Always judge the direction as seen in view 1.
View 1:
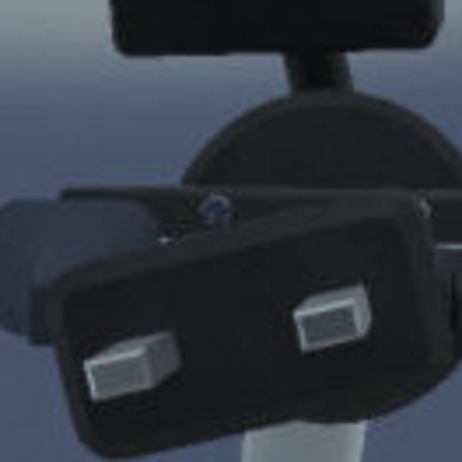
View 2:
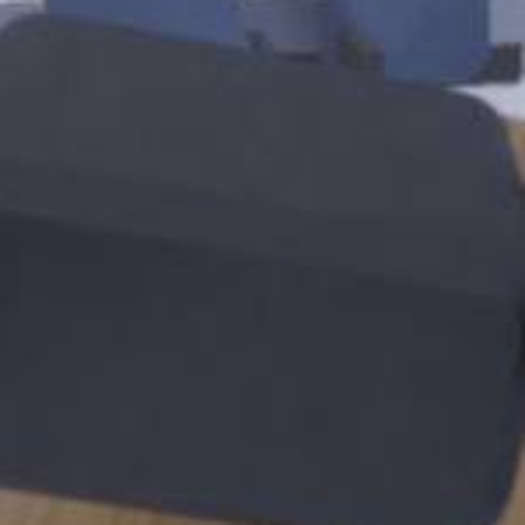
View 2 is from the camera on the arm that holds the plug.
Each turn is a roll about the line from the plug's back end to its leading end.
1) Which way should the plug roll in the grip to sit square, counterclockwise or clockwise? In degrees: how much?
Clockwise, 14.7°

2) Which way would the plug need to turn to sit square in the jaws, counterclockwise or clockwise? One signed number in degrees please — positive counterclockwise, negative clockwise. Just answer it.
-14.7
